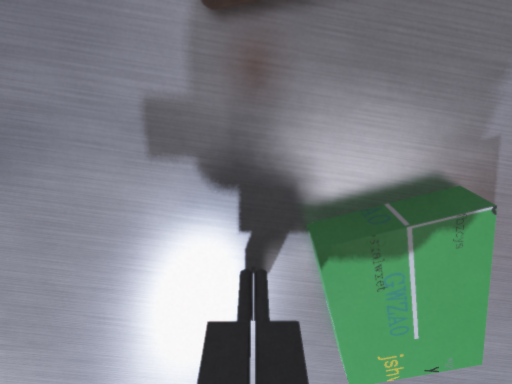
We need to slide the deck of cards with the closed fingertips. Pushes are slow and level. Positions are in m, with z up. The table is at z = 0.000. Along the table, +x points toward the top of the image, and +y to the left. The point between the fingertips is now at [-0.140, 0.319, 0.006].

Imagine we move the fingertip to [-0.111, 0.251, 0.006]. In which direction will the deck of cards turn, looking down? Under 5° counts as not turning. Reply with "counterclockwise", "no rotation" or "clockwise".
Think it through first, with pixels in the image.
The push goes from [253, 278] to [405, 227].
In the image, it goes mostly right.
The center of mass is at [398, 297]. Projected to the push's height, it's at [394, 291].
The push's line passes above the center of mass.
Pushing right, above the center of mass, turns it clockwise.
Answer: clockwise
